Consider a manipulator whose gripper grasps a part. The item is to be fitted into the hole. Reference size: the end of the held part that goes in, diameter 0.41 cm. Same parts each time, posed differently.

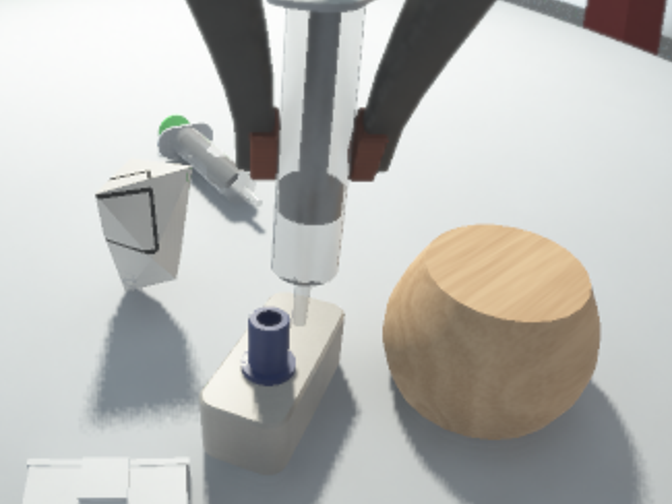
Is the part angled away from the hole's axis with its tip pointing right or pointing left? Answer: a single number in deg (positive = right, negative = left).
-1.7

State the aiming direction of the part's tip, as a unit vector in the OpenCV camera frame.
[-0.04, 0.89, 0.46]

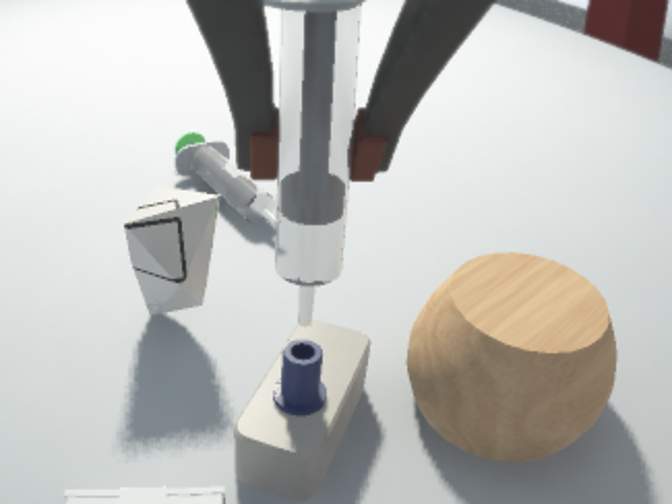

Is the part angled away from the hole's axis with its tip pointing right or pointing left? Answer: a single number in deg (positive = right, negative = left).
0.0

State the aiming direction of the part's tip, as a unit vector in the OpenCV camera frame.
[-0.01, 0.89, 0.46]

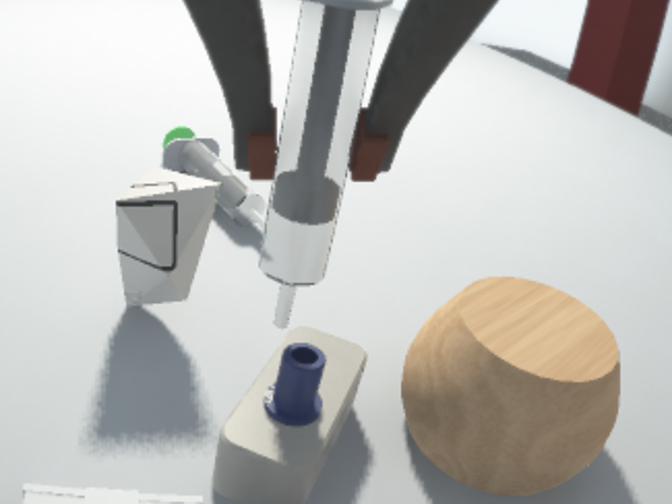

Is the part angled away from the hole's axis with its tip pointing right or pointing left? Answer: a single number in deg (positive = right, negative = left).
+0.1

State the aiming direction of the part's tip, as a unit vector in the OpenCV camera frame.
[-0.14, 0.89, 0.43]

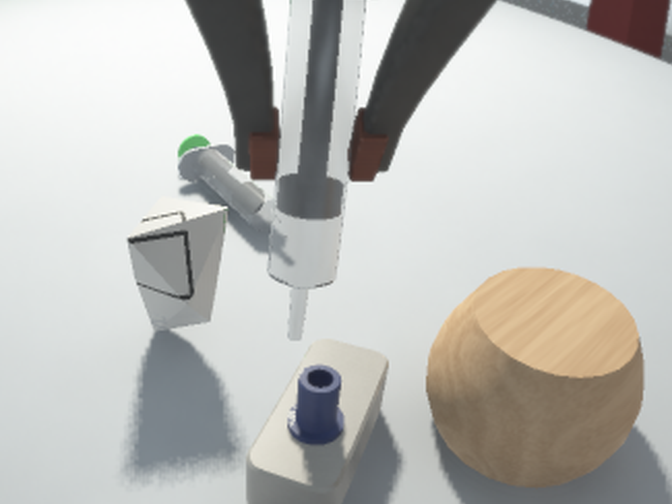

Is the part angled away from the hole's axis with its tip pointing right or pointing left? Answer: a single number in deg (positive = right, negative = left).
-2.5

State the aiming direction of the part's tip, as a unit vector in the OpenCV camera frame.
[-0.07, 0.95, 0.29]

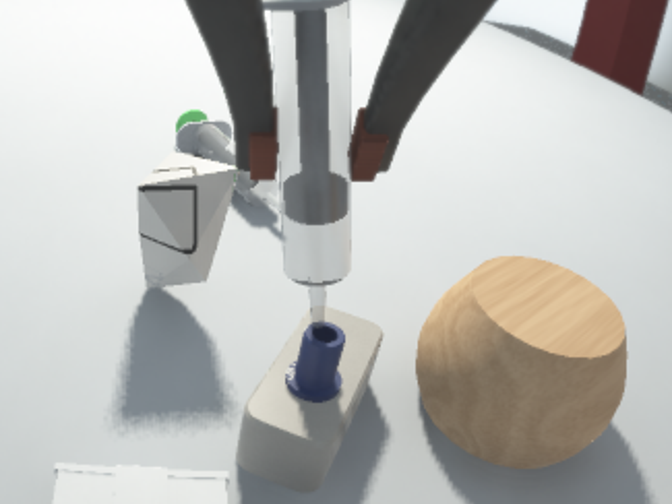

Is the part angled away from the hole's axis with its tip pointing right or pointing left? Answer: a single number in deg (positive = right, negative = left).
+10.7

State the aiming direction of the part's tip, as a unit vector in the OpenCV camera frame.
[0.06, 0.89, 0.45]

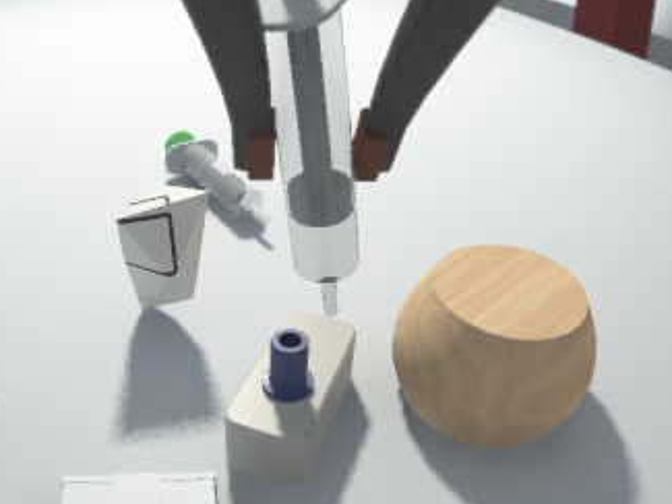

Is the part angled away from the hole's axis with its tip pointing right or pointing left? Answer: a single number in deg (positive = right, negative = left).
+7.7

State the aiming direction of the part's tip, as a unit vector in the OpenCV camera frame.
[0.14, 0.83, 0.54]

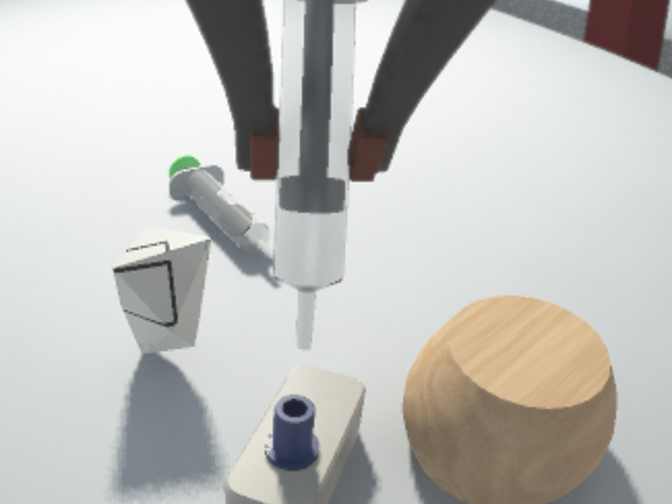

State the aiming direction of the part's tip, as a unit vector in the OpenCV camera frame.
[-0.03, 0.99, 0.14]
